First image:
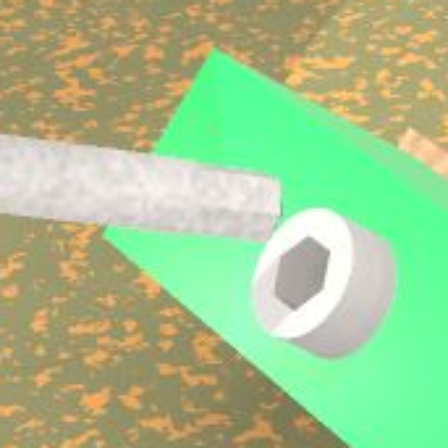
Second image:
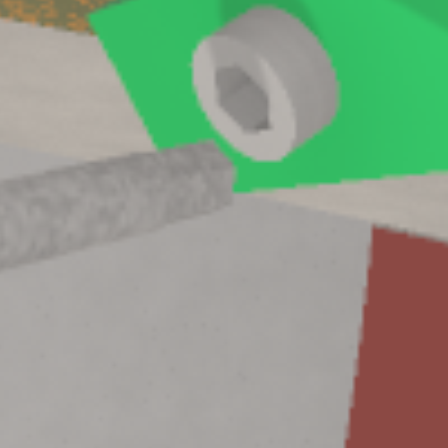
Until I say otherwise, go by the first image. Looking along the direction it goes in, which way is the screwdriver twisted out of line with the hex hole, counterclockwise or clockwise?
It's twisted 8° counterclockwise out of line.
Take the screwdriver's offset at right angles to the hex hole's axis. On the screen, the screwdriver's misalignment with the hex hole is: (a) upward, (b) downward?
(a) upward
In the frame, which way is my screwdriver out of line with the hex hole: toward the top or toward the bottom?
top
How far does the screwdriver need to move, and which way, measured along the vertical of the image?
5 mm toward the bottom
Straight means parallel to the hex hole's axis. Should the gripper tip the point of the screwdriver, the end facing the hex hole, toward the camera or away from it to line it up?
Away from it
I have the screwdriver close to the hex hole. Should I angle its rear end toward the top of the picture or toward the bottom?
Top
